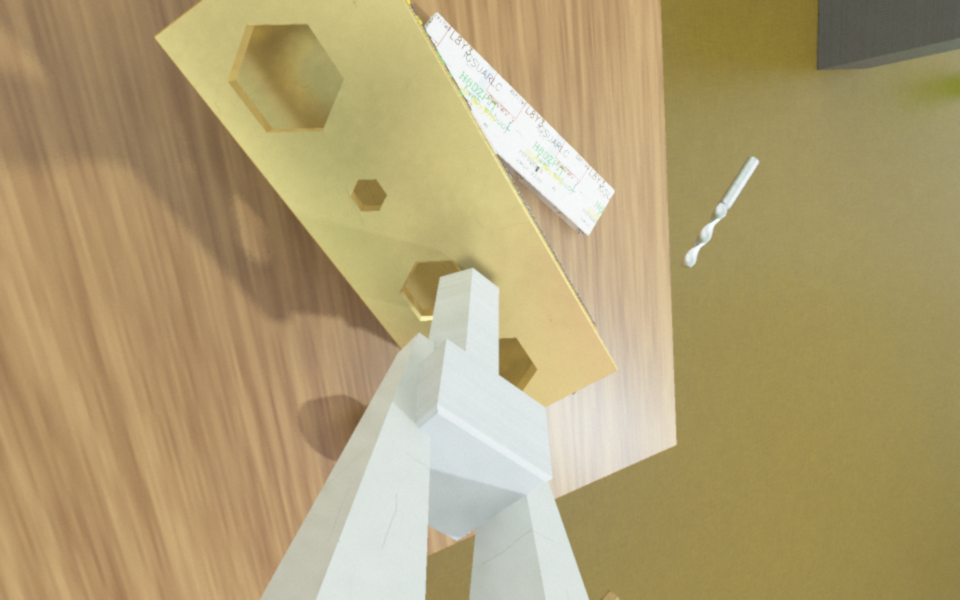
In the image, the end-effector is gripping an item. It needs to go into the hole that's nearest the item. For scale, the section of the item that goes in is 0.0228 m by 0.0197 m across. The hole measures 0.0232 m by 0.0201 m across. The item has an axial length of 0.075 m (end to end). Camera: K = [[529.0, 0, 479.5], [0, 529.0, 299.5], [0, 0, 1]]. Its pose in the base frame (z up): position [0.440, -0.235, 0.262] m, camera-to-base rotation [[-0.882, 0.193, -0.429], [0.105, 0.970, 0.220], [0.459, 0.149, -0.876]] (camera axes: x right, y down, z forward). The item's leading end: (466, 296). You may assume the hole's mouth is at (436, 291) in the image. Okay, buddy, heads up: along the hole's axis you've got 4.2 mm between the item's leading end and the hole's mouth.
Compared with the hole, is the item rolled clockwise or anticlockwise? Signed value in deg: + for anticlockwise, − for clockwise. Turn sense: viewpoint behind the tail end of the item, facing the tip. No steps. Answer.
17.8

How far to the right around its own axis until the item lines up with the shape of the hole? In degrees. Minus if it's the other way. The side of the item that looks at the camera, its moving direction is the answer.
17.8

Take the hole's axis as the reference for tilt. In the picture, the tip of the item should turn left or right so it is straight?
left

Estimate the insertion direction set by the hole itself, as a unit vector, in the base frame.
[-0.42, -0.23, -0.88]

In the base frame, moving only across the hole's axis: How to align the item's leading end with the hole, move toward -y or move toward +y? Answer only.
-y

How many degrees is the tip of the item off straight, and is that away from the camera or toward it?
7.4°, toward the camera

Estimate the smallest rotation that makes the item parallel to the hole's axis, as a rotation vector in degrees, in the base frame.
[7, -6, -2]
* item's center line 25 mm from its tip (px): (461, 342)
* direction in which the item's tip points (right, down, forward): [0.03, -0.55, 0.84]
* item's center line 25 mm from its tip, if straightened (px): (469, 333)
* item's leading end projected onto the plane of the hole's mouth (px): (465, 291)
